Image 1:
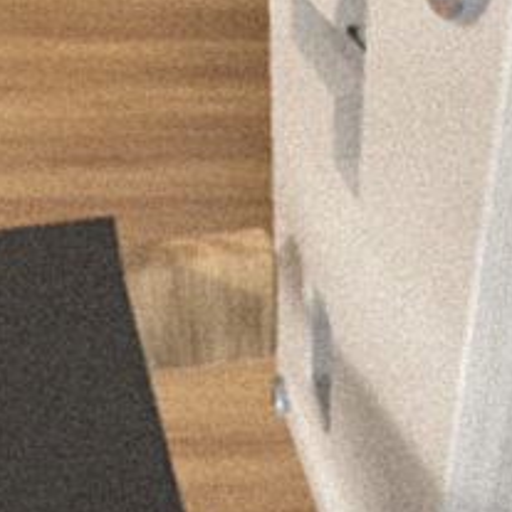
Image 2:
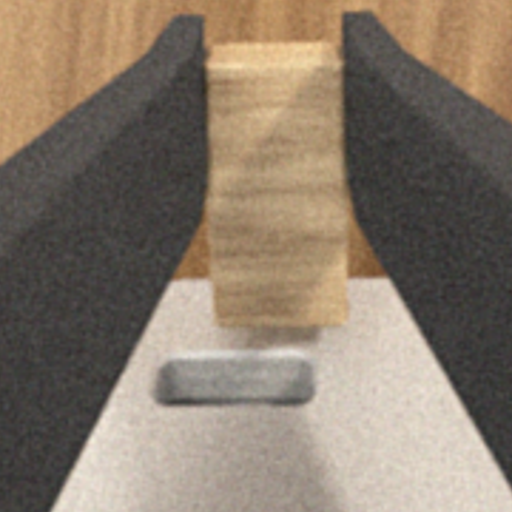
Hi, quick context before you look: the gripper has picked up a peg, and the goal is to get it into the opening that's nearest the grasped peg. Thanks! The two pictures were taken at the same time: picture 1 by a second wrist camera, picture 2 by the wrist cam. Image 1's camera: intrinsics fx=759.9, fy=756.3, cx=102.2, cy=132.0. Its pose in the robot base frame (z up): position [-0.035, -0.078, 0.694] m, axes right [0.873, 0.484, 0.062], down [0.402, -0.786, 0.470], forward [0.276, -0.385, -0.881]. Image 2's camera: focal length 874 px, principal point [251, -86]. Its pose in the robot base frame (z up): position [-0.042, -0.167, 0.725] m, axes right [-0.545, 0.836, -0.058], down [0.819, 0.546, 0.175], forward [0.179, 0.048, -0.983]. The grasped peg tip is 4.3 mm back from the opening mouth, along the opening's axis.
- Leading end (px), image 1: [273, 292]
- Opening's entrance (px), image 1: [317, 355]
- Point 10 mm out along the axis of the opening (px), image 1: [247, 365]
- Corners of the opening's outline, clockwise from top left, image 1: [307, 273], [330, 321], [327, 437], [307, 384]
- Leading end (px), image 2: [280, 316]
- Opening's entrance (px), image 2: [234, 377]
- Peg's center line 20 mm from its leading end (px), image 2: [277, 188]
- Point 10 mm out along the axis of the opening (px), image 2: [230, 311]
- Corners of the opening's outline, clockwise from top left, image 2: [161, 354], [313, 352], [313, 402], [150, 403]
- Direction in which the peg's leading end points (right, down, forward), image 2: [0.03, 0.98, 0.18]
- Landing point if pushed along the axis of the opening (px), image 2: [281, 343]
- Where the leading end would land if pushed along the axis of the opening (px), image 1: [303, 288]

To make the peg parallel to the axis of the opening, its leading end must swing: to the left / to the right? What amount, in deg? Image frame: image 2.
Right, 1°

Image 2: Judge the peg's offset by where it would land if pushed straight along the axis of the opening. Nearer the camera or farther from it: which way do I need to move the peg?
Nearer the camera.

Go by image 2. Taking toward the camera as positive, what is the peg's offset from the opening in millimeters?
-6.4 mm

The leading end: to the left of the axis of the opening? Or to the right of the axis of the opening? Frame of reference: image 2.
Right
